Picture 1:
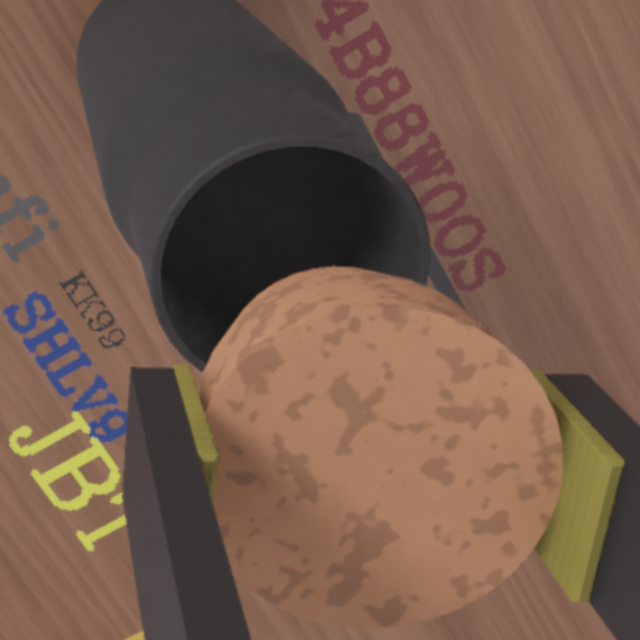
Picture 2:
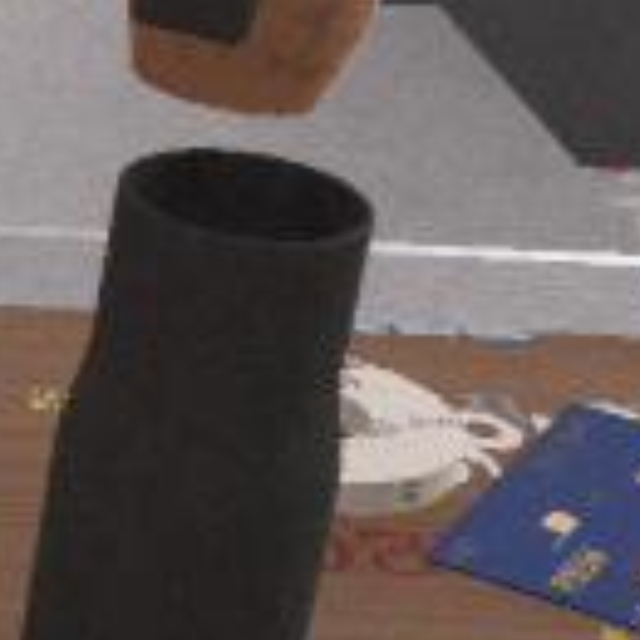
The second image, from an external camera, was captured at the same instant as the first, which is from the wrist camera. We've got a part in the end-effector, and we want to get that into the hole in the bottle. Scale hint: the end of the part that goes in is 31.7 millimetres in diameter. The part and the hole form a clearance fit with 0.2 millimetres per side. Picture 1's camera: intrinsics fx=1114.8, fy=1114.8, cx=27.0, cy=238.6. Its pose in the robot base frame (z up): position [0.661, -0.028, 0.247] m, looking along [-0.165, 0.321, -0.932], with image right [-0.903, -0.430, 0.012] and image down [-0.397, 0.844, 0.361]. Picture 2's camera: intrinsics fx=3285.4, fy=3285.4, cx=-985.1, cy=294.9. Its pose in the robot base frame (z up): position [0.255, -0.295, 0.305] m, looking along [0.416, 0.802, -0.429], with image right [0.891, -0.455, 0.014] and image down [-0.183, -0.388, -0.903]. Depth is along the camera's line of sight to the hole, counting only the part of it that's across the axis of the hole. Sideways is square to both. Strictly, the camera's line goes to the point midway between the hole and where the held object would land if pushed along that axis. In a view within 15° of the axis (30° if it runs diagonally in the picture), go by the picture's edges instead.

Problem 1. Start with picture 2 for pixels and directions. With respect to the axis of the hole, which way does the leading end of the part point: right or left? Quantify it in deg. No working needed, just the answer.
Left, 4 deg
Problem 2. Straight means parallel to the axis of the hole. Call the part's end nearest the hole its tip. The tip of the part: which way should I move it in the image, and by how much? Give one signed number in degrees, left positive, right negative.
-4°
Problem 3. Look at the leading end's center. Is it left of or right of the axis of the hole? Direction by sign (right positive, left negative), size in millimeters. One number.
-5.7
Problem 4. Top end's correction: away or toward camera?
toward
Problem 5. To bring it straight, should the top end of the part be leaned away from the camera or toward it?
Lean it 5 degrees toward the camera.
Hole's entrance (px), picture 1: (290, 271)
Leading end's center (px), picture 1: (332, 370)
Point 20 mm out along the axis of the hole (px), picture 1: (333, 344)
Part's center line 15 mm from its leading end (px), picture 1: (357, 434)
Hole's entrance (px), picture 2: (245, 194)
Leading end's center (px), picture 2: (222, 86)
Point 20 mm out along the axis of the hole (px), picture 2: (270, 63)
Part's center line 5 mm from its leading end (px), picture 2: (231, 52)
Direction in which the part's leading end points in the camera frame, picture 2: [-0.12, 0.92, 0.38]
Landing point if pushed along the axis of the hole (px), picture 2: (203, 188)
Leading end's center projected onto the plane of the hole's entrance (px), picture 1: (298, 311)
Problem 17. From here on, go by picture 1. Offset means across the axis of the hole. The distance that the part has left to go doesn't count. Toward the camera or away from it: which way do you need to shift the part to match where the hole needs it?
Toward
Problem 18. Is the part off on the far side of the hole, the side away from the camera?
Yes
